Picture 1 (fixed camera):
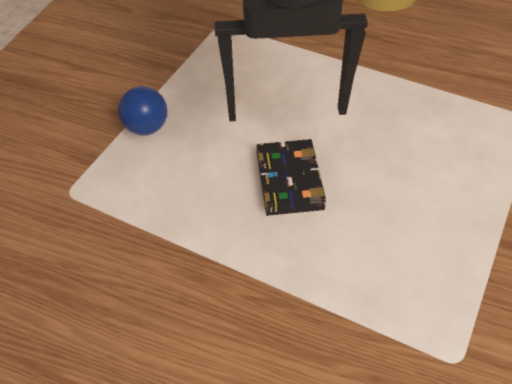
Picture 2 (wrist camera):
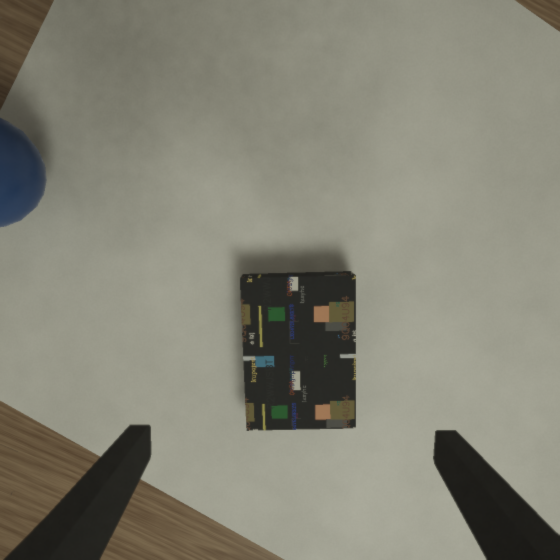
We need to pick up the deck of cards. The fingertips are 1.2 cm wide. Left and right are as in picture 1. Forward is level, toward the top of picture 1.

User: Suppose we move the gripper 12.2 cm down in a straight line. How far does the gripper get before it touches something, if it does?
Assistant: About 9.8 cm
